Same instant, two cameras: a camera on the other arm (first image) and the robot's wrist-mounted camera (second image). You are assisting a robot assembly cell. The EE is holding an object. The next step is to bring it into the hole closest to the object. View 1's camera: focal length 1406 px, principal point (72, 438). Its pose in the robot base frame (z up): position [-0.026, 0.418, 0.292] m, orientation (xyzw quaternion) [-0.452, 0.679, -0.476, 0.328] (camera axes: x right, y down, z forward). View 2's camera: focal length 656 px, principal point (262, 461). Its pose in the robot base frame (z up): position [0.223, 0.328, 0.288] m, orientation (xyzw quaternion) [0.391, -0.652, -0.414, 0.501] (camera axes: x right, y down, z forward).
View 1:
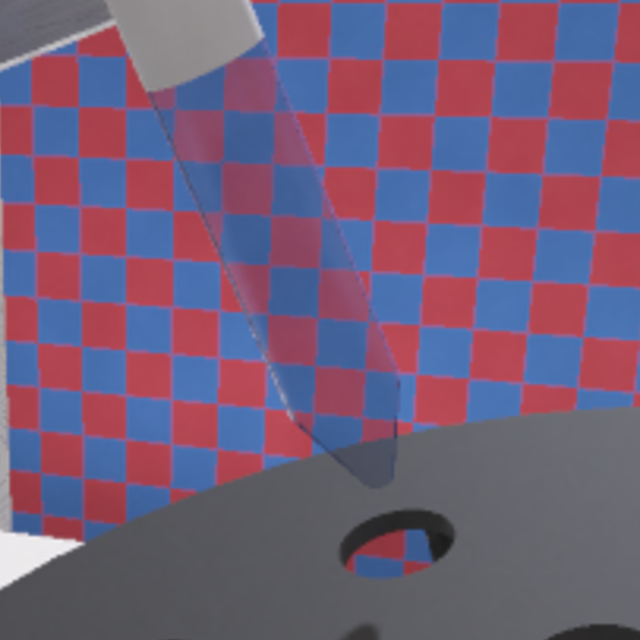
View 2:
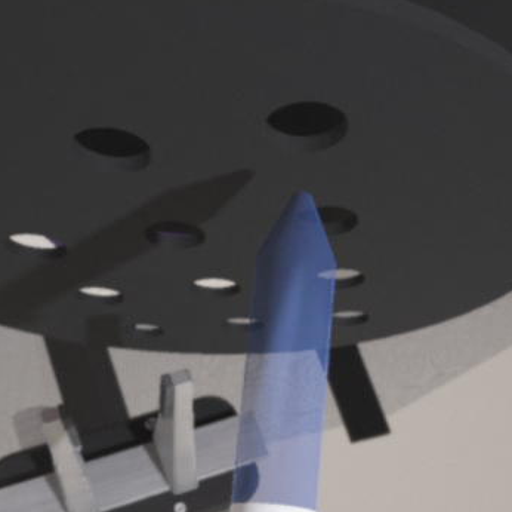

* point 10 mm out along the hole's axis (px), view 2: (306, 183)
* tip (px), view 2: (301, 197)
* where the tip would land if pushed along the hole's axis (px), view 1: (400, 554)
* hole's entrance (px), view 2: (305, 129)
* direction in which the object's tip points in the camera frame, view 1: [0.43, 0.83, 0.36]
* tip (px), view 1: (380, 481)

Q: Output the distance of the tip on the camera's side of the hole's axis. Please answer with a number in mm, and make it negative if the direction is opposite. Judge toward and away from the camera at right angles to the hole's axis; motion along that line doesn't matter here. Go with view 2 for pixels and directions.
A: -2.6

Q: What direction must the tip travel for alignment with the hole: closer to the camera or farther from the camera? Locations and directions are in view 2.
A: closer
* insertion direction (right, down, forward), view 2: [0.00, -1.00, 0.10]
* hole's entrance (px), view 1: (396, 542)
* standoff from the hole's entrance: 11.2 mm
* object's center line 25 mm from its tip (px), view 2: (289, 330)

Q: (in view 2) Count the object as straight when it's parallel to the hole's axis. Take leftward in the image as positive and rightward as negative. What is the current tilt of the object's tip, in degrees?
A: -5°
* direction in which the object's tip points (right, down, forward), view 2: [0.09, -0.98, 0.17]

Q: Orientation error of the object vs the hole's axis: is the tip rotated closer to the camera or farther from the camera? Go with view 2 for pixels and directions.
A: farther
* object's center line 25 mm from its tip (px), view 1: (306, 306)
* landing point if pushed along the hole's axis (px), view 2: (301, 137)
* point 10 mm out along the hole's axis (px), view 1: (378, 478)

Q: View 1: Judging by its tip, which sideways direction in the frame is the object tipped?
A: Right
